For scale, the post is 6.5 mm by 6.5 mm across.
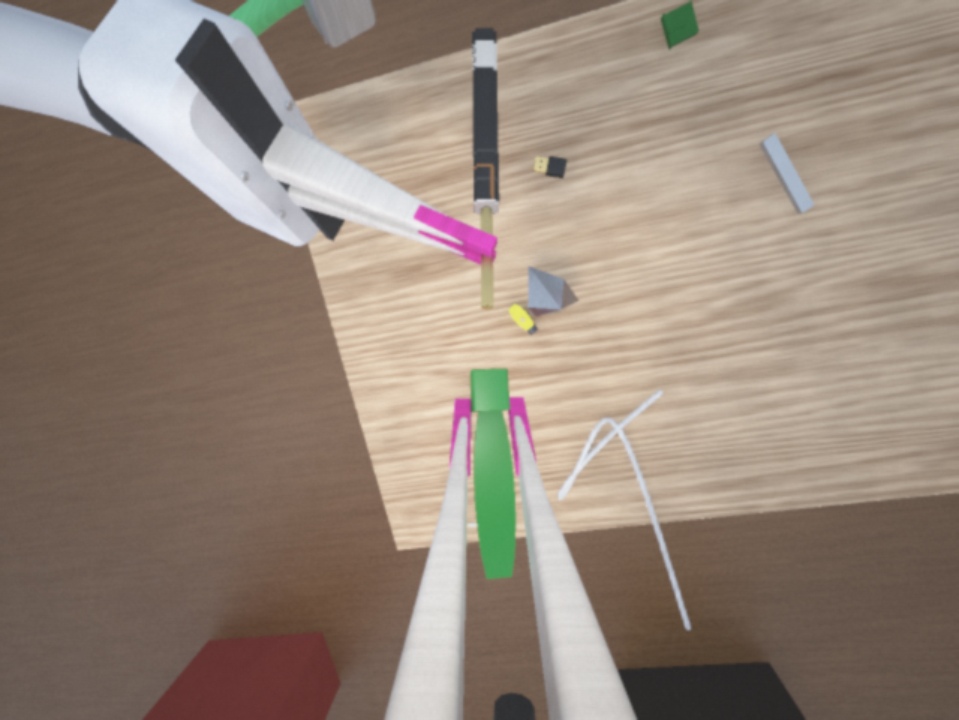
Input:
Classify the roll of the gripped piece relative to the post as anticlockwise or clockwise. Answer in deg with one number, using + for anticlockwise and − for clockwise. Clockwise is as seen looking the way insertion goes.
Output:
-5
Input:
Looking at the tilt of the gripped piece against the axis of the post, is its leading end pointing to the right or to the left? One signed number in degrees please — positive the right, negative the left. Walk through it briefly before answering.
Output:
Leading end at (487, 371)
50 mm back along its center line: (493, 475)
If it were straight, that would be at (489, 475)
The difference has a component of 4.3 px to the right
At about 2.11 px/mm, that's 4.3 / 2.11 = 2.0 mm
Its back end leans asin(2.0 / 50) = 2° that way, so its leading end points to the left
=> -2
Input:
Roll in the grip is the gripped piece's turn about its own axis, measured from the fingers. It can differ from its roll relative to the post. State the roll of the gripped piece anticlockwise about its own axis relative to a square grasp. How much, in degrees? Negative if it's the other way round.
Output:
-5
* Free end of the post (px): (487, 309)
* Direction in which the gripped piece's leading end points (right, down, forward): [-0.05, -0.98, 0.17]
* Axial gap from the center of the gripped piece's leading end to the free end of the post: 32.3 mm
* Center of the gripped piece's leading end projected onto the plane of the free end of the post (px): (487, 308)
